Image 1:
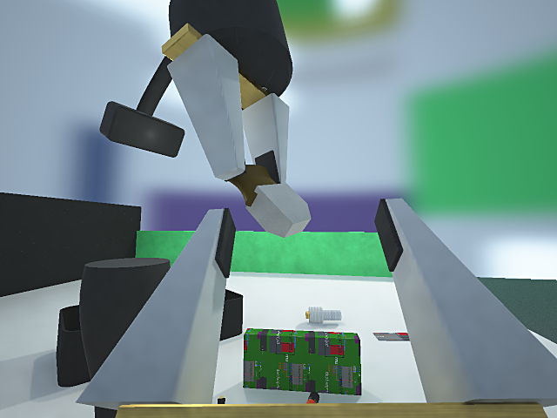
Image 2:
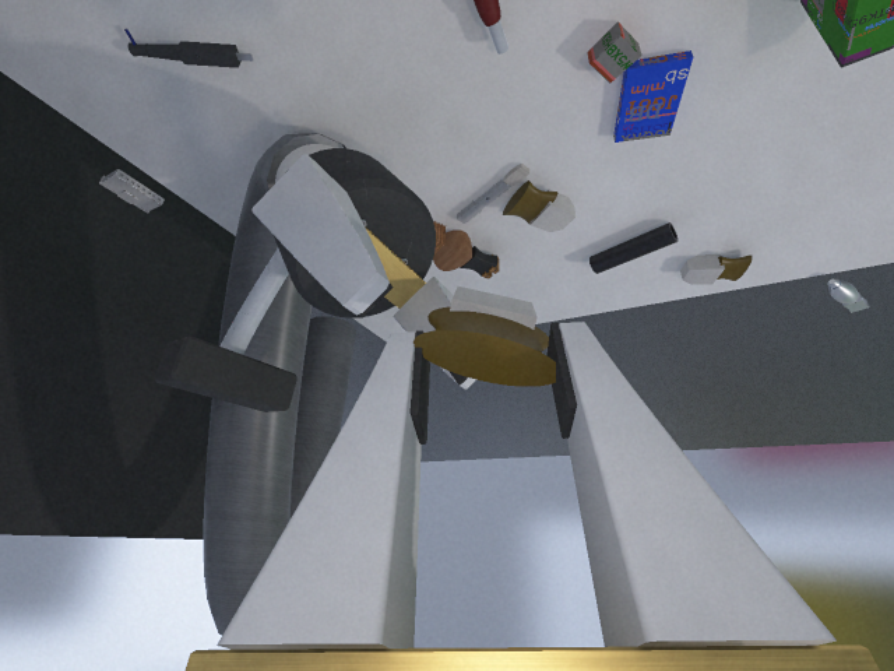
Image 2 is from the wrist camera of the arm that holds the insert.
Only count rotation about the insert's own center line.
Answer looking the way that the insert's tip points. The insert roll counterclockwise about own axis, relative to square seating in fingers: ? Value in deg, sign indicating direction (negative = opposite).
-16

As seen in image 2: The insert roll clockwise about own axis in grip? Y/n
yes

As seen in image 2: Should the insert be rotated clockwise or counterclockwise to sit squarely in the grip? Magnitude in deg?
16 degrees counterclockwise

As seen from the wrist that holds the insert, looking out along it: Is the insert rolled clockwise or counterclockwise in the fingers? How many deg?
16 degrees clockwise
